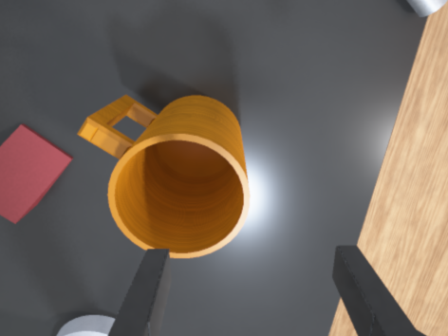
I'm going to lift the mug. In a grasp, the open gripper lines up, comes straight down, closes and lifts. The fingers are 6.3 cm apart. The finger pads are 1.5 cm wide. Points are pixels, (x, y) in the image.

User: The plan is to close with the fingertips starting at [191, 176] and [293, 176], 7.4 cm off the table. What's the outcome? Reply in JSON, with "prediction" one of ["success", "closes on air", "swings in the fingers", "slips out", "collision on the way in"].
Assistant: {"prediction": "success"}
